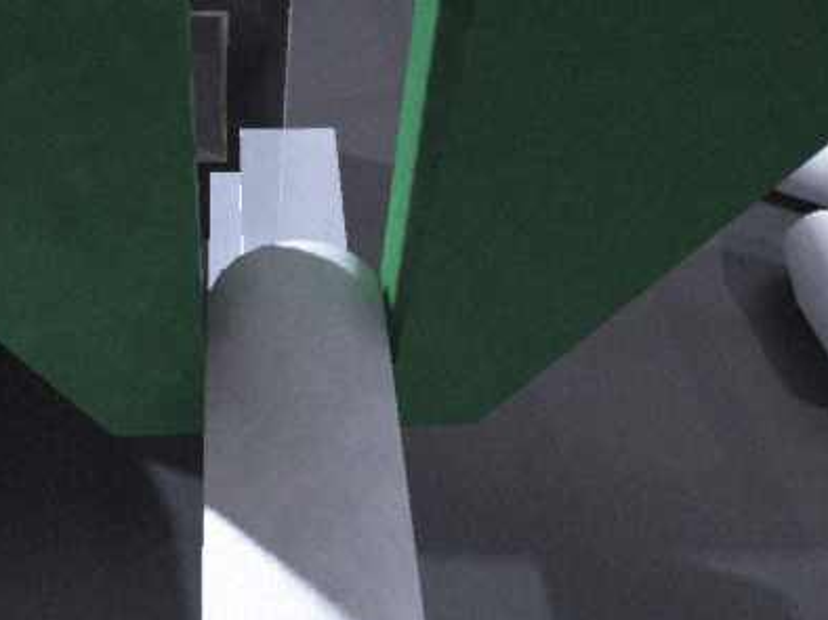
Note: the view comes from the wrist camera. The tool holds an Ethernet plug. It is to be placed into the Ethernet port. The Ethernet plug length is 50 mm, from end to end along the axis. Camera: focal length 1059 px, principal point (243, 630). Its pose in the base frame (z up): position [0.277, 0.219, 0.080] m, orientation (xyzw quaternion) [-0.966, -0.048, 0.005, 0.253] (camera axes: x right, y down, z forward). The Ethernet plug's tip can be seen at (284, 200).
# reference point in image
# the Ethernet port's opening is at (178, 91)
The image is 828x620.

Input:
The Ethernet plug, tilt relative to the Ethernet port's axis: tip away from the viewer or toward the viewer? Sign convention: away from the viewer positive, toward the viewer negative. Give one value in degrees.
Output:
+4
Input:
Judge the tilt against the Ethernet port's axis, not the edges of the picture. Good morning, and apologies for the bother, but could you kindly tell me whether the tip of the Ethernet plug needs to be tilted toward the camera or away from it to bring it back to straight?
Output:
Toward
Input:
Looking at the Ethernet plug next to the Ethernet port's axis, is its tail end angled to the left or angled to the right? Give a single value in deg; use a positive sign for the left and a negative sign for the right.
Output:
+1
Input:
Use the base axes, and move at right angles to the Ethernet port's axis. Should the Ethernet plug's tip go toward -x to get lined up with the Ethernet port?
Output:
Yes
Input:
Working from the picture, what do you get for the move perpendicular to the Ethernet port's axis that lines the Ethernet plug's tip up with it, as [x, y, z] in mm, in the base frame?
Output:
[-7.9, -1.0, 0.0]
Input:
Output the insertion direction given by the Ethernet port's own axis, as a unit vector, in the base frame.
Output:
[-0.12, 0.99, 0.00]
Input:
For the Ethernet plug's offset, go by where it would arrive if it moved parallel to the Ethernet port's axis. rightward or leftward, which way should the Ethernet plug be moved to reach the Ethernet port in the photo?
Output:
leftward
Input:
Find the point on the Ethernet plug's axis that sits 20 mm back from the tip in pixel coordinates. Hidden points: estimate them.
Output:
(295, 391)
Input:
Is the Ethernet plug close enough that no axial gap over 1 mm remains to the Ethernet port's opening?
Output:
No
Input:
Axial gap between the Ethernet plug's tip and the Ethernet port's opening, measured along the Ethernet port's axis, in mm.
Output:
13 mm
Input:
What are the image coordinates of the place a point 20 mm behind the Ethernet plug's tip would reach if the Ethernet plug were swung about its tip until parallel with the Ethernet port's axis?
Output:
(299, 406)
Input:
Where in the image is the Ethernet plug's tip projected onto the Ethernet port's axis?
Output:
(177, 201)
